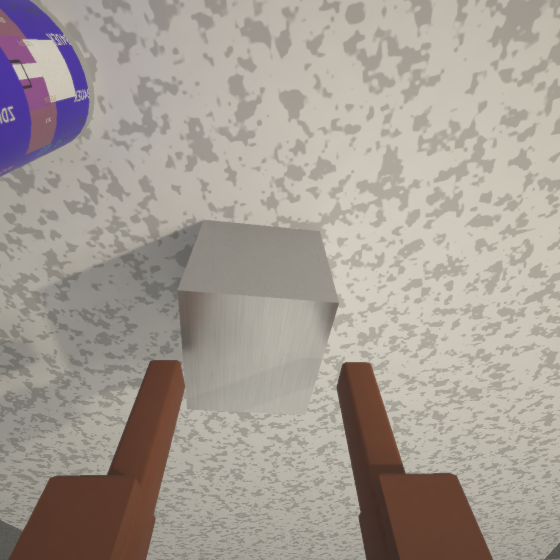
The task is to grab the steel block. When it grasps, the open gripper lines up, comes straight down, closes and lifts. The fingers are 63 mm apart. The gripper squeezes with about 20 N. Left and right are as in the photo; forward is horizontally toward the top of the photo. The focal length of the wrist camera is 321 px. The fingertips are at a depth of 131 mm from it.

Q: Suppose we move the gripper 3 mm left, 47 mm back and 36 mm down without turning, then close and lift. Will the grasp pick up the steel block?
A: No.
